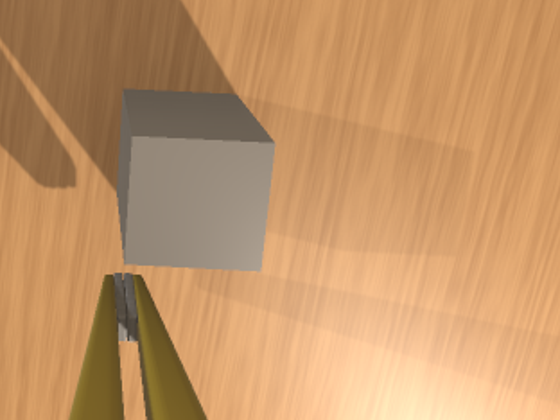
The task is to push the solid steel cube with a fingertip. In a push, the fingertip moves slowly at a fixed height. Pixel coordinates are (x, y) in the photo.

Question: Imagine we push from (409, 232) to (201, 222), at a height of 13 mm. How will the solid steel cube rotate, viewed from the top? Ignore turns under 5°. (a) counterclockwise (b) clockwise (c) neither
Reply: b
